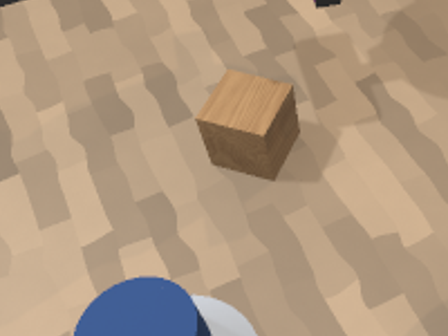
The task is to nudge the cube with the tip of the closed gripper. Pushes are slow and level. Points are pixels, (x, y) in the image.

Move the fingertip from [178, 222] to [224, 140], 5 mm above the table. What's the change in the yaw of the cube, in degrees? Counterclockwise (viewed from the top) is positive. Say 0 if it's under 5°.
-49
